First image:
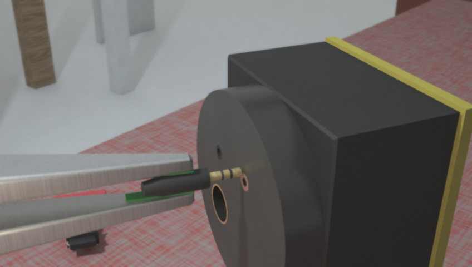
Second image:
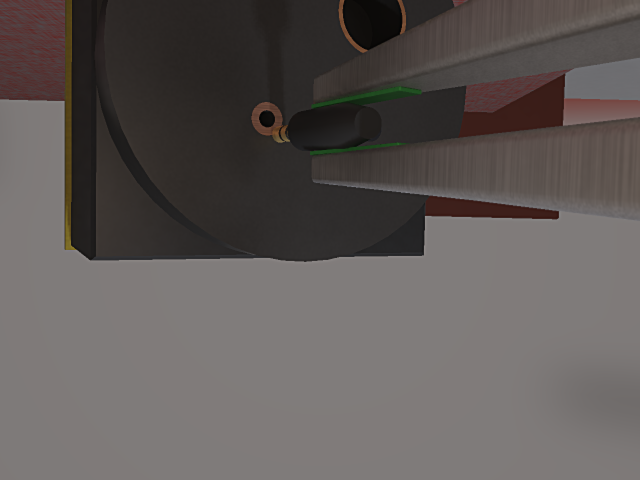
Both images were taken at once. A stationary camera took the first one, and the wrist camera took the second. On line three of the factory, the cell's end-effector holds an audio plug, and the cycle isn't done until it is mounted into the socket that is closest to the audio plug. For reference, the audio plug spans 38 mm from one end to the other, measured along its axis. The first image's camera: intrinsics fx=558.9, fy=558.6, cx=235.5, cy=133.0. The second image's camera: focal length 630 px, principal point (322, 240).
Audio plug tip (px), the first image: (241, 171)
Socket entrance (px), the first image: (244, 182)
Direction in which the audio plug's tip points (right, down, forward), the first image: [0.92, -0.14, 0.37]
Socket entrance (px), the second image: (267, 118)
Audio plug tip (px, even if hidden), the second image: (278, 134)
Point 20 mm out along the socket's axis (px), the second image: (305, 106)
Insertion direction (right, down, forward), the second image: [-0.44, -0.06, 0.90]
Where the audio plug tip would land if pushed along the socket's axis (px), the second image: (278, 134)
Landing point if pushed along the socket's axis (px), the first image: (241, 171)
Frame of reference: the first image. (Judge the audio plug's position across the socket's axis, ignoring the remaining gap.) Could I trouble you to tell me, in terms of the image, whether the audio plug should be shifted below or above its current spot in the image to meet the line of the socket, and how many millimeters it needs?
Below, 4 mm
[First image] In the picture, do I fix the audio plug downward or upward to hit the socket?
Fix it downward in the picture.
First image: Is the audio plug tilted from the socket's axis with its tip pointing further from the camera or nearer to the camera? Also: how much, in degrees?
Further, 1°
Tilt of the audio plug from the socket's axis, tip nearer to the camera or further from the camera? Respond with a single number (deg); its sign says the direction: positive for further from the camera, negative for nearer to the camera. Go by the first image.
1
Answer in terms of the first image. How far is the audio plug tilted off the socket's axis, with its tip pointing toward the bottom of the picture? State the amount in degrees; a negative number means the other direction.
2
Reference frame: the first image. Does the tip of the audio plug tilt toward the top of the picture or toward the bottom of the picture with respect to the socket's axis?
Down
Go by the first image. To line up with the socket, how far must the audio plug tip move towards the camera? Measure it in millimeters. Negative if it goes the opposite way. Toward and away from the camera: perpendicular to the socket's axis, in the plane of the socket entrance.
1
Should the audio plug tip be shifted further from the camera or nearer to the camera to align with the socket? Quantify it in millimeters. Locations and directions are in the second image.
Nearer, 2 mm
